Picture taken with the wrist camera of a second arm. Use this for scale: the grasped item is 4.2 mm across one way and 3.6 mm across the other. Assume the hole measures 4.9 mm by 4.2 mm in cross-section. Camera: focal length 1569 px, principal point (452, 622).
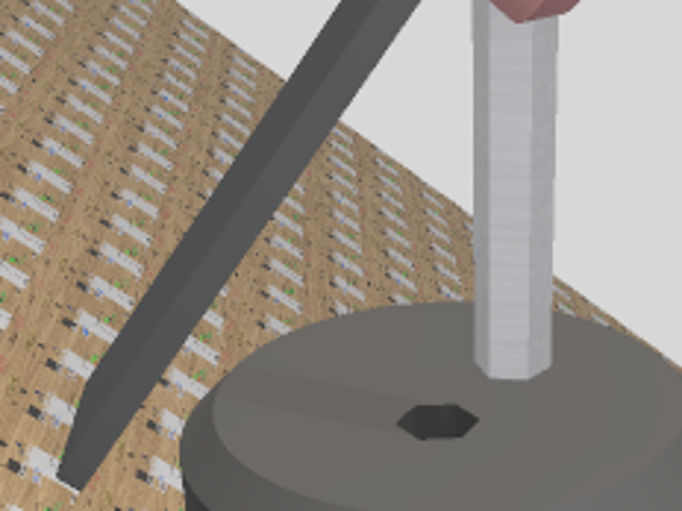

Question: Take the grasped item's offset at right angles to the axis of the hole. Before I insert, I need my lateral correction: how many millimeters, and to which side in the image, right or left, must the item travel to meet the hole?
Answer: 4.2 mm, left
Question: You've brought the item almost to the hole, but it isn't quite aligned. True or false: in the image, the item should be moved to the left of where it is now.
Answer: True
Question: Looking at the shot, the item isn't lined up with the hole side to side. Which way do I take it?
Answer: Left
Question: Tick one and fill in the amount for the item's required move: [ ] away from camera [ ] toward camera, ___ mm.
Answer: Away from camera, 1.9 mm
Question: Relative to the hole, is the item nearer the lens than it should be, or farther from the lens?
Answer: Nearer
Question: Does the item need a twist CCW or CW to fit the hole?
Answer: It needs a 13° twist CCW.
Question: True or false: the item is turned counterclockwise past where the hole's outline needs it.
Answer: False
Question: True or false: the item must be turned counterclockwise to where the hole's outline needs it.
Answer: True
